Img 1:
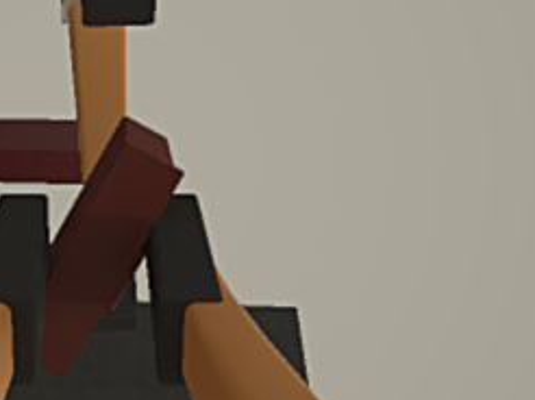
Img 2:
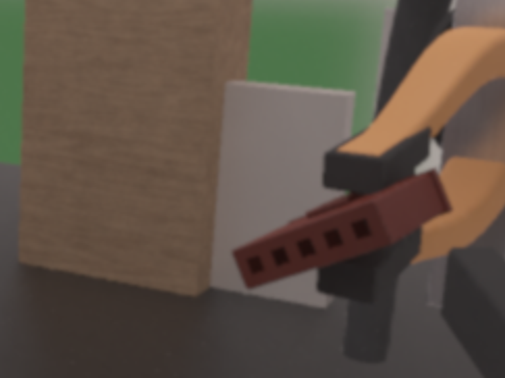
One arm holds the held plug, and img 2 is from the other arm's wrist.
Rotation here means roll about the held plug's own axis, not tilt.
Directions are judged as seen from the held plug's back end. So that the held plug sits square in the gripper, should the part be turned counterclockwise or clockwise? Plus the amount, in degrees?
Counterclockwise, 29°
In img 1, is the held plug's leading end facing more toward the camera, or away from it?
Away
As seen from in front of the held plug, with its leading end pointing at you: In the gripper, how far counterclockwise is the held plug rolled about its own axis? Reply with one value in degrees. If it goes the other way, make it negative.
29
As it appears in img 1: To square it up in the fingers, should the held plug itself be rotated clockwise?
No
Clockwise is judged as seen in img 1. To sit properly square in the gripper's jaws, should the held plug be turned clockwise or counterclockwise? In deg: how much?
Counterclockwise, 29°
